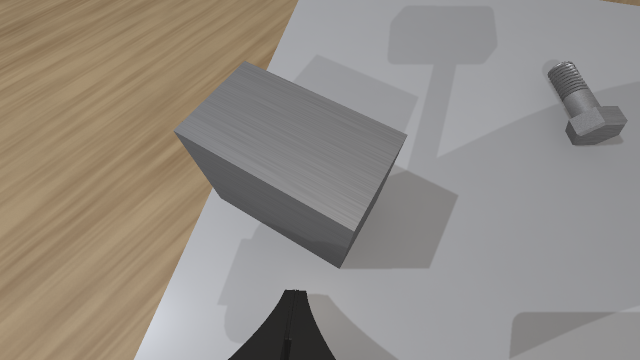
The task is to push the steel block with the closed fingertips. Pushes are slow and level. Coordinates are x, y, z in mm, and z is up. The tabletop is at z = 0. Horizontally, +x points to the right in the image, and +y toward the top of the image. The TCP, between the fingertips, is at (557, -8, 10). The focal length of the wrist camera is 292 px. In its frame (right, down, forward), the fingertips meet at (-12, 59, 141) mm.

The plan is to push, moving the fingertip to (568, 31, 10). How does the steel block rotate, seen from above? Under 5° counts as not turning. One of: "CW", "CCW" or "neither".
CCW

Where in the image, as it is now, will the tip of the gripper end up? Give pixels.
(318, 223)

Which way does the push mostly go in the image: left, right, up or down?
up

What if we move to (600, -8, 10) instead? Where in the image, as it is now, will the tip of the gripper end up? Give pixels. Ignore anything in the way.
(385, 301)

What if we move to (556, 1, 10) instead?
(294, 280)
